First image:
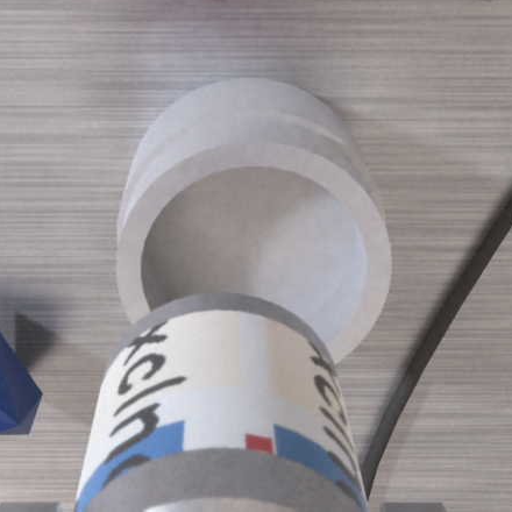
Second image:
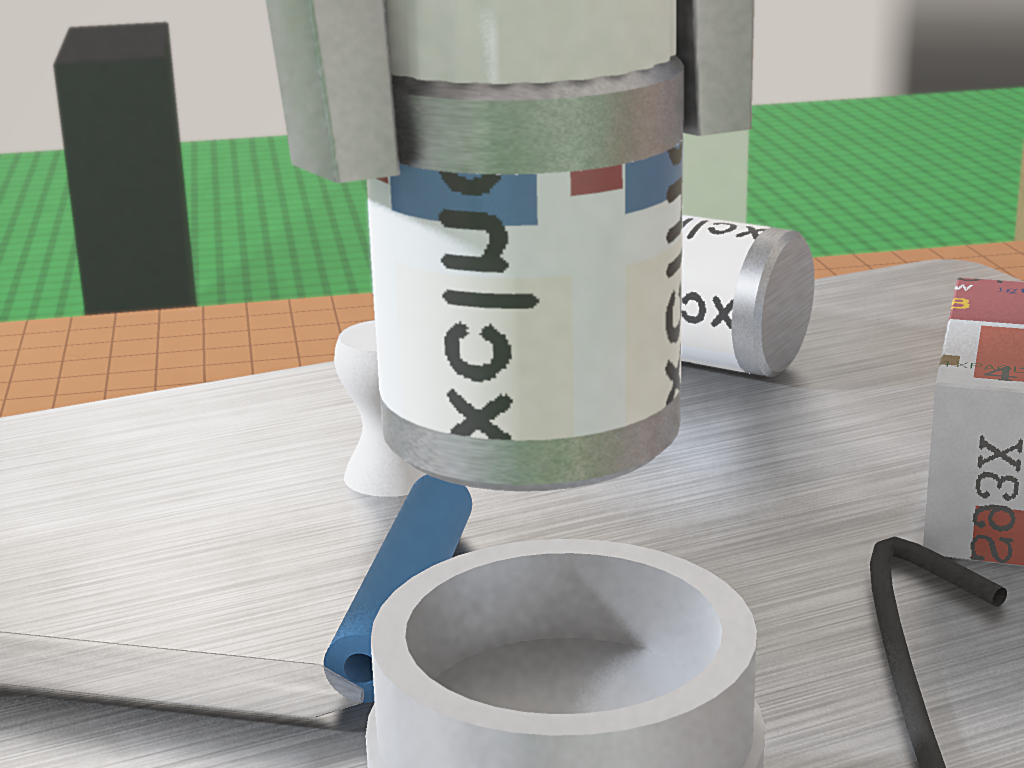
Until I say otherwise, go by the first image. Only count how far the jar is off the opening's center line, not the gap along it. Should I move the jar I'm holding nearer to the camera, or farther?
I should move it nearer.

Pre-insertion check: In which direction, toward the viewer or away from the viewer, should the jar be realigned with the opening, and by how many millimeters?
Toward the viewer, 6.1 mm

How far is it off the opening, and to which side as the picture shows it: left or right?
8.3 mm to the left

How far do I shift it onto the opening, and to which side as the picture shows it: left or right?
8.3 mm to the right

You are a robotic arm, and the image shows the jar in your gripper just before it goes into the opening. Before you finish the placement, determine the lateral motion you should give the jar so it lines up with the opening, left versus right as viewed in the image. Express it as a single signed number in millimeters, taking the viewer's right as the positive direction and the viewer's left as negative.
+8.3 mm
